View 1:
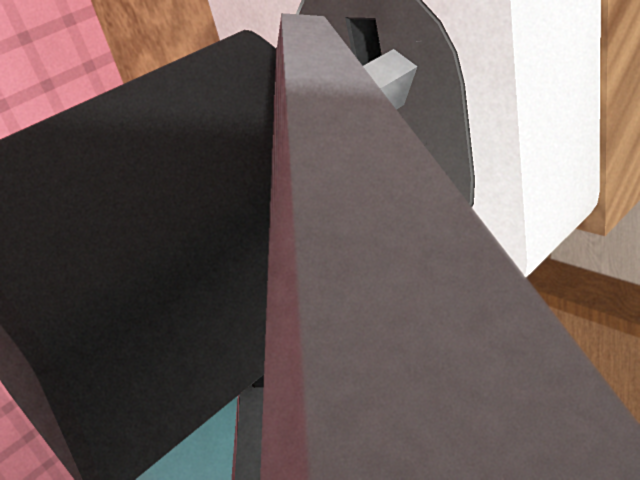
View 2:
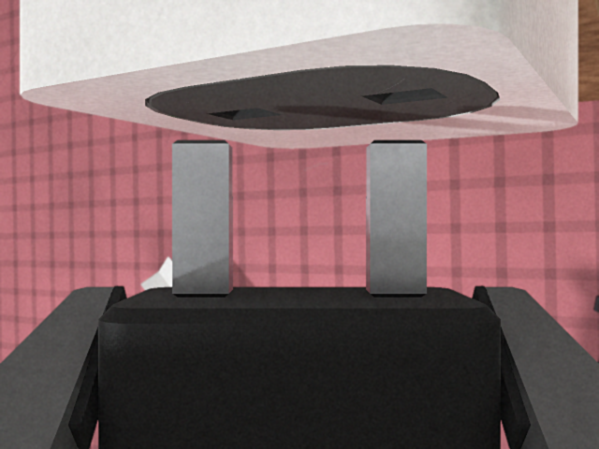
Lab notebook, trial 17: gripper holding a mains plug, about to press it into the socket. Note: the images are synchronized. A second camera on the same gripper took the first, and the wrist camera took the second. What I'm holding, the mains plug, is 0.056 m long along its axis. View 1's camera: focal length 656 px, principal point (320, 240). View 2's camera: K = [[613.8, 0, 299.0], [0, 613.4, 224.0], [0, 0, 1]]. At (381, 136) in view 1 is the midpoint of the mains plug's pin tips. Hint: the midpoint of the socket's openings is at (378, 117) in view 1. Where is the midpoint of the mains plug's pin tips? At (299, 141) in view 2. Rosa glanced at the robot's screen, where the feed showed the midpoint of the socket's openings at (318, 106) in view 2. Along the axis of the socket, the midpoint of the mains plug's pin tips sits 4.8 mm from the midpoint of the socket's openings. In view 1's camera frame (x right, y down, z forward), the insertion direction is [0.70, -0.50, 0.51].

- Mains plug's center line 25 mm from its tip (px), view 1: (248, 223)
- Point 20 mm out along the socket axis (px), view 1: (281, 178)
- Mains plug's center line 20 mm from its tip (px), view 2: (299, 316)
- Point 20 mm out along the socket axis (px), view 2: (318, 271)
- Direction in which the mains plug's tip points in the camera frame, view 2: [0.00, -1.00, 0.00]
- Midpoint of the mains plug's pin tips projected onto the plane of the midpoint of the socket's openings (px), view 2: (299, 99)
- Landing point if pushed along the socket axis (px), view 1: (403, 122)
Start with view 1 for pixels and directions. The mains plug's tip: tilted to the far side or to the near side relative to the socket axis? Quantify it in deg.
0°
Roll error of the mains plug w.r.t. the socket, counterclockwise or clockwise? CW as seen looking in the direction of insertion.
Clockwise
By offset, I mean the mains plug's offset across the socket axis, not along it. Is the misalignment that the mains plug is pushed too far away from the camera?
No
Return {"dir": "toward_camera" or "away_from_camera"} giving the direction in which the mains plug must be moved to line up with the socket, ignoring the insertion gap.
{"dir": "away_from_camera"}
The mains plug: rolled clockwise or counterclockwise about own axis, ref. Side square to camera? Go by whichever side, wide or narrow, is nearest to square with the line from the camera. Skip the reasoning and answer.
Counterclockwise
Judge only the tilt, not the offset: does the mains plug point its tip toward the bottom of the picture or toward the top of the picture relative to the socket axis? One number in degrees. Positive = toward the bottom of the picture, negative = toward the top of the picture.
0
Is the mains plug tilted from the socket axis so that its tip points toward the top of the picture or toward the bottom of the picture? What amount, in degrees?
0°
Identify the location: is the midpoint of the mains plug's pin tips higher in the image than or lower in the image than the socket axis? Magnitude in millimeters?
Lower, 2.6 mm
